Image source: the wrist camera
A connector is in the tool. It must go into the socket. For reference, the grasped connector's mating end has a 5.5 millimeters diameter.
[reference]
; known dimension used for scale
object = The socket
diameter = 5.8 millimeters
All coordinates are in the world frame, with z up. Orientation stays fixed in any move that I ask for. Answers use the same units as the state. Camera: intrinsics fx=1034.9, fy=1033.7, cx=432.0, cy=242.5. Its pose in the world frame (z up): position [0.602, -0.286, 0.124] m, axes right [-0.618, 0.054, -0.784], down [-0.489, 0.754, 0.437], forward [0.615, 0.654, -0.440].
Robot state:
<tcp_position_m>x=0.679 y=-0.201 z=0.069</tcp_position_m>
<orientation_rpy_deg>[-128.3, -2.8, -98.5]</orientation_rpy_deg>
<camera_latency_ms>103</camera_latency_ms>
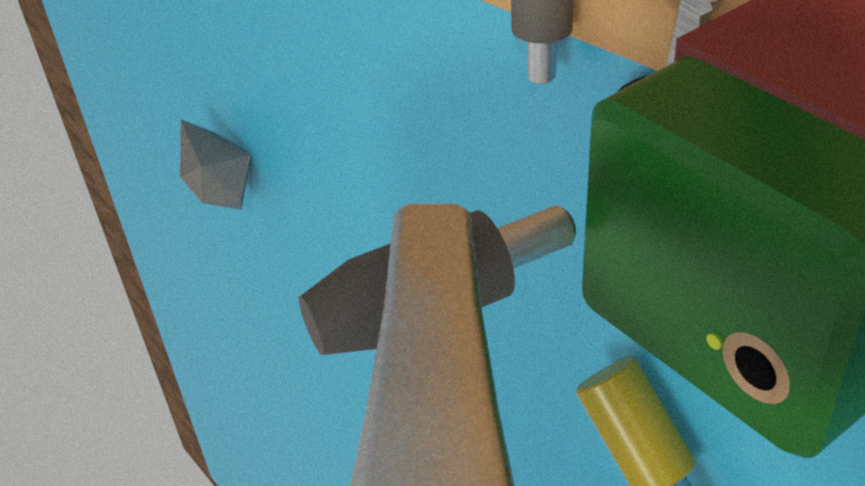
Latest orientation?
[-128.3, -2.8, -98.5]
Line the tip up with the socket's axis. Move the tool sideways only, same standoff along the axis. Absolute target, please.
x=0.650 y=-0.197 z=0.069
